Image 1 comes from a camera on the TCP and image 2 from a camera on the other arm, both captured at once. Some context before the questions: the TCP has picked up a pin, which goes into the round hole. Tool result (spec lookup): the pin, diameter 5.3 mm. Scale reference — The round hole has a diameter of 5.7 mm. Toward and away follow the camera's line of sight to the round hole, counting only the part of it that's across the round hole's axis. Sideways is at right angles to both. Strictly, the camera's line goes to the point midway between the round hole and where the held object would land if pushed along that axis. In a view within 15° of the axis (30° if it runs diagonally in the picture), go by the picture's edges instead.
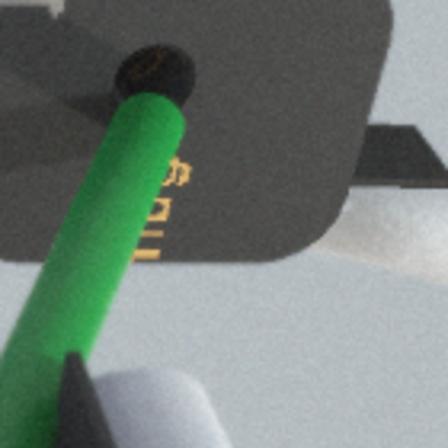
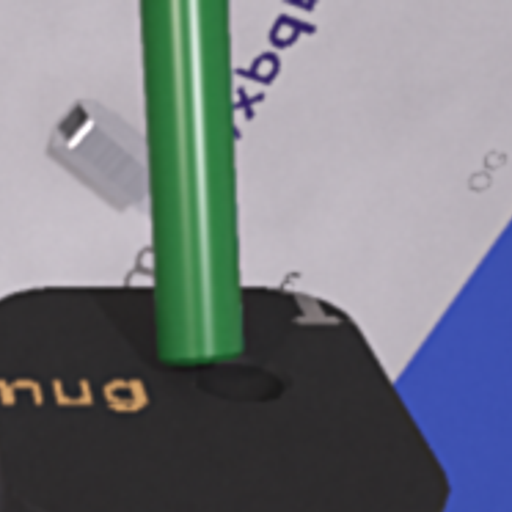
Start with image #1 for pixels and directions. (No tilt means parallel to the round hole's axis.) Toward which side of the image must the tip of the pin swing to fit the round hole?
Left
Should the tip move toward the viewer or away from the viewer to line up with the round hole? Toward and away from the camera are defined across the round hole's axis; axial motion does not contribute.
toward
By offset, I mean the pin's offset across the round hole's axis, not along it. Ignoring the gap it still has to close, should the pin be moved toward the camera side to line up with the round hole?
Yes
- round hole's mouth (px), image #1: (152, 82)
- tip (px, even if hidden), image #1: (149, 121)
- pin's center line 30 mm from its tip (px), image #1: (48, 349)
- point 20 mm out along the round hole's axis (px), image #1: (227, 210)
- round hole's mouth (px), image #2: (240, 377)
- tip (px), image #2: (200, 361)
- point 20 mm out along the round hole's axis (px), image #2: (299, 51)
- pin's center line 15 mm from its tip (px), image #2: (189, 112)
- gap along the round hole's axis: 1.1 mm
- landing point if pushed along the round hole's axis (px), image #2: (198, 377)
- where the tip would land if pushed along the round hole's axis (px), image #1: (146, 115)
